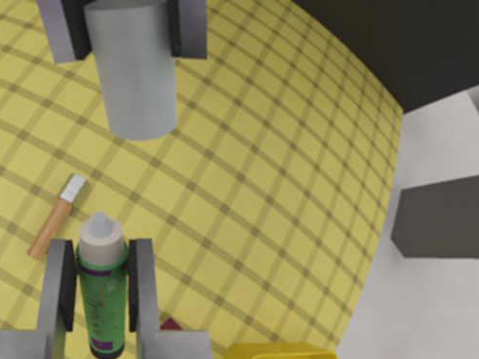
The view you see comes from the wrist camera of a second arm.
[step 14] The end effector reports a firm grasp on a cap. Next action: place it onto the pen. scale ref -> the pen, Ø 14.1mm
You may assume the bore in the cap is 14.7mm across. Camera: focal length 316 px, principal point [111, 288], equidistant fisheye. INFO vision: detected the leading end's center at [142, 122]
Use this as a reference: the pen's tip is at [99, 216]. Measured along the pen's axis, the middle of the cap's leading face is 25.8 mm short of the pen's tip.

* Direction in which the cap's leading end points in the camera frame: [0.15, 0.47, 0.87]
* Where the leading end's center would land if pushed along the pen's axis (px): [138, 203]
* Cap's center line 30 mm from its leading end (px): [127, 3]
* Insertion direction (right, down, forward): [0.01, 0.59, 0.81]
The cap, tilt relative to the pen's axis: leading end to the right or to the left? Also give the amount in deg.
Right, 8°
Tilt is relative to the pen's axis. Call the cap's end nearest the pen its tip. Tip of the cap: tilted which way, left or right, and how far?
8° to the right
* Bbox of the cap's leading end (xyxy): [108, 106, 176, 141]
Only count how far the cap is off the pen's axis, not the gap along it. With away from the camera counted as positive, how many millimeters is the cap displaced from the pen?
6 mm
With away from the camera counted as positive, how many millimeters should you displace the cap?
-6 mm
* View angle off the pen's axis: 49°
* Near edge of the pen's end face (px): [99, 221]
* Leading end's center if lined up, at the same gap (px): [95, 132]
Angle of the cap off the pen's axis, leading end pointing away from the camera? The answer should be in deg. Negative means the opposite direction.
8
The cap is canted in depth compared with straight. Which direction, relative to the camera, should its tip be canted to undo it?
Toward the camera
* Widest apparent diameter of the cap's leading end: 69 px
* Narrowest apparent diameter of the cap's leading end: 35 px
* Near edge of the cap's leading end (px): [145, 141]
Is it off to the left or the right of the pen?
right
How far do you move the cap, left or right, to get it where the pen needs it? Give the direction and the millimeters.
11 mm left
